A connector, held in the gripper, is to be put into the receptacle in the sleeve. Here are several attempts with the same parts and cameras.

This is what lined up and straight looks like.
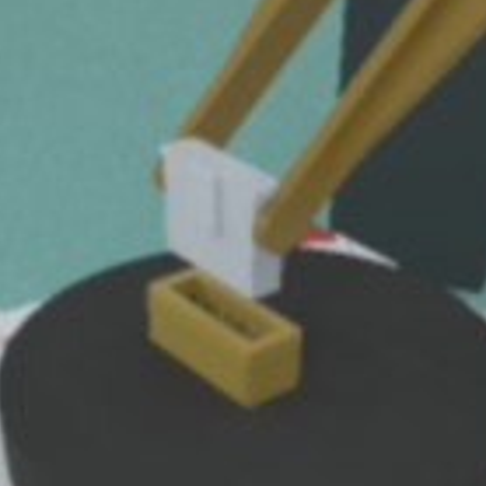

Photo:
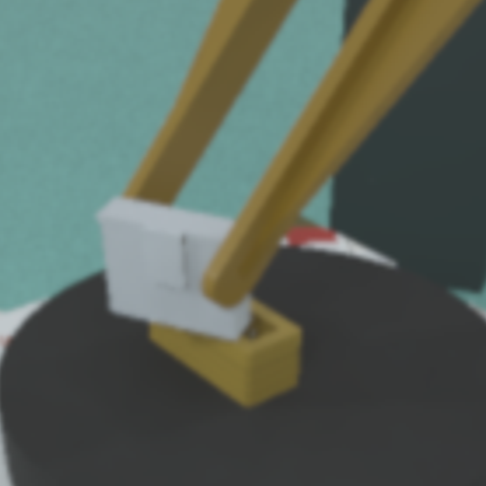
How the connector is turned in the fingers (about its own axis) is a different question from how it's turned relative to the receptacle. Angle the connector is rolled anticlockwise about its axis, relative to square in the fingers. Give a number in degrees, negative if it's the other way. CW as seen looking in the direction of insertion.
+27
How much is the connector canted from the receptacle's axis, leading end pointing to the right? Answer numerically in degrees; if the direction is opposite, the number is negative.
+2
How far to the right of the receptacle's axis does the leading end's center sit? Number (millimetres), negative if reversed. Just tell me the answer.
-10.3
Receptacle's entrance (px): (221, 307)

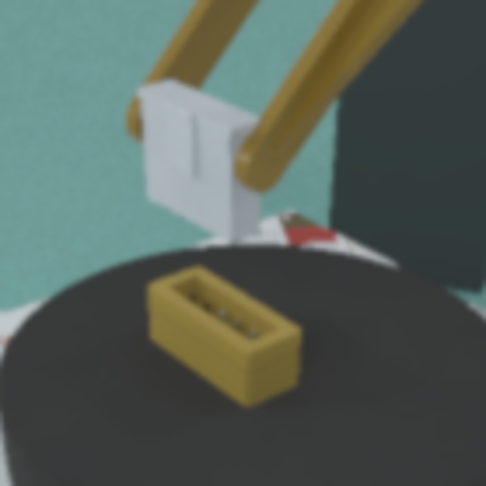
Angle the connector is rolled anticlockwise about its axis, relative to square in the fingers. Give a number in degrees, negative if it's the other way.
-4
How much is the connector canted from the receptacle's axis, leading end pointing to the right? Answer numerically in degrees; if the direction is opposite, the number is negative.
+1
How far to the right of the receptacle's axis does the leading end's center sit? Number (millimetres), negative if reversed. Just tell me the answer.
-4.6
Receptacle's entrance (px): (221, 307)

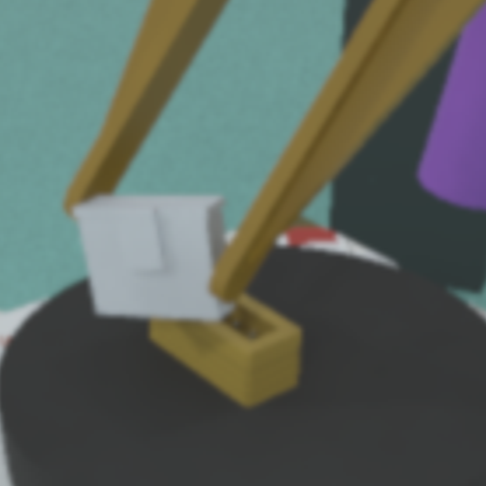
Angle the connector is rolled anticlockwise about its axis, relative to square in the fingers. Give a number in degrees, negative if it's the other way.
+9
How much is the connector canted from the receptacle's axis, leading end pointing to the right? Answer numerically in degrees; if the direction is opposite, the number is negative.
+7
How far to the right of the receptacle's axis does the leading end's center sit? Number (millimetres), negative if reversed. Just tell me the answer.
-13.8
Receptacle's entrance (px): (221, 307)

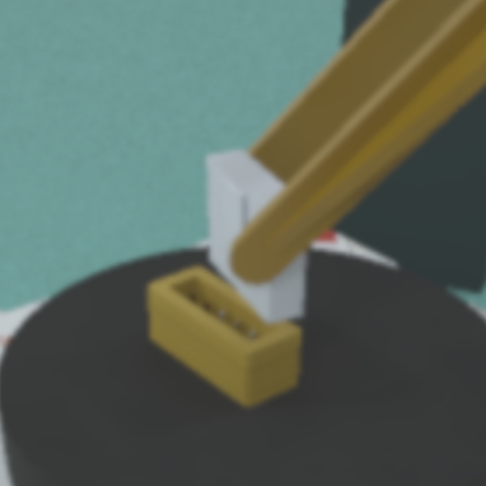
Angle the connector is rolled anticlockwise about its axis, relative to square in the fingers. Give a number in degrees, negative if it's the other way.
+25
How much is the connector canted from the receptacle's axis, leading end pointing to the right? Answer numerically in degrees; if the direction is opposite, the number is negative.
0
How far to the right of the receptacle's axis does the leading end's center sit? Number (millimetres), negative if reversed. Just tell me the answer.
+7.6
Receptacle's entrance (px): (221, 307)

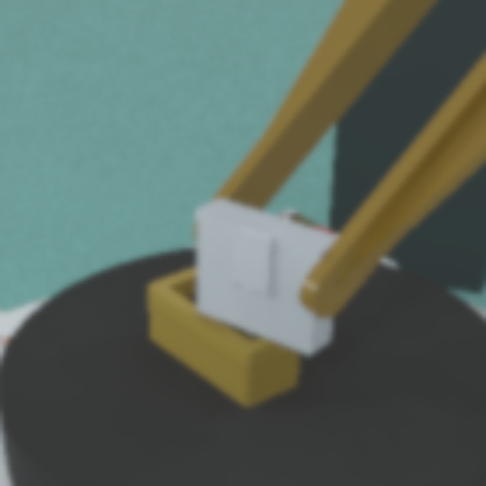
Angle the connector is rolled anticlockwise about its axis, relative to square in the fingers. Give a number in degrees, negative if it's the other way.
+14
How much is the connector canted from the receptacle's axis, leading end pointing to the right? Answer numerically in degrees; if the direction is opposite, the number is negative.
-1
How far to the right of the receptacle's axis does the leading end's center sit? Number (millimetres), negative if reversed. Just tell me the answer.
+10.0
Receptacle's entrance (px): (221, 307)

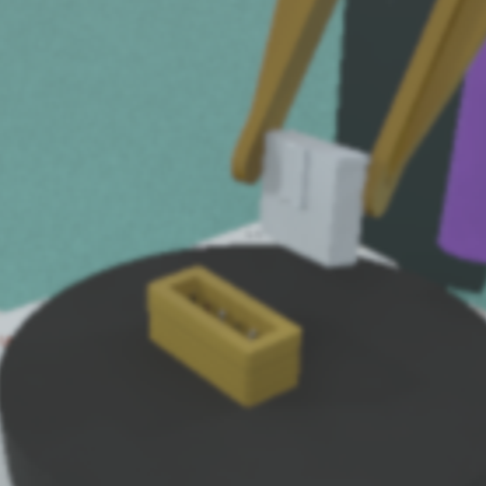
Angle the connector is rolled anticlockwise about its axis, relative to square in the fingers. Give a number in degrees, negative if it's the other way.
-32
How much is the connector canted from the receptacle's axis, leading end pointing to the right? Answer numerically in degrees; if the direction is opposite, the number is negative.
-1
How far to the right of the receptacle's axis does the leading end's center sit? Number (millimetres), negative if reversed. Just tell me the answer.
+20.8
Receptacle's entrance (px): (221, 307)

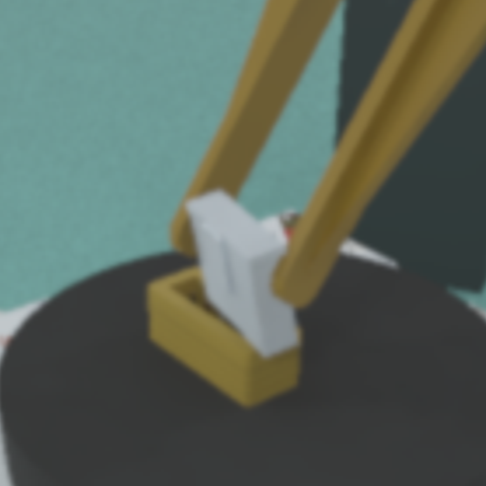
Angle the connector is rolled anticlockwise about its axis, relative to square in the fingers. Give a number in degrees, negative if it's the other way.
-14
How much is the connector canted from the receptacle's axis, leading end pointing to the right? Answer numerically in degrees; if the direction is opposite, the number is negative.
+10
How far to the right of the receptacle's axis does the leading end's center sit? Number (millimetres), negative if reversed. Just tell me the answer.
+7.2
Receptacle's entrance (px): (221, 307)
